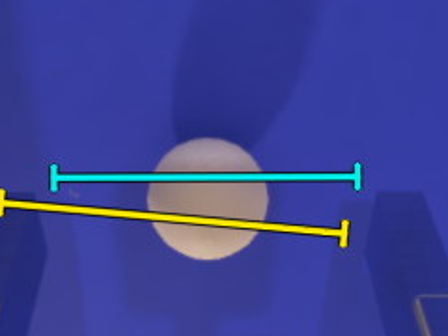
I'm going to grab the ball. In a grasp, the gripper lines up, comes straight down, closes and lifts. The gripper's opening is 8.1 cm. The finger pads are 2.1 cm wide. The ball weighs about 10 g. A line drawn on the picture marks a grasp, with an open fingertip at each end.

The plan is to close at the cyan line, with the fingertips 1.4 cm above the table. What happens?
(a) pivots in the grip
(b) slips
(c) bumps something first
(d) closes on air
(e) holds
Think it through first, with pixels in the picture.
Open fingertips: (53, 177) and (357, 176)
Way in: clear.
The fingers overlap it by 1.8 cm from their tips.
Width at the pads: 3.1 cm
Once gripped, the pads press on it head-on.
Weight: about 10 g
Center of mass: (207, 197), 0.6 cm horizontally from the middle of where it's gripped
The pads can hold that.
Answer: e
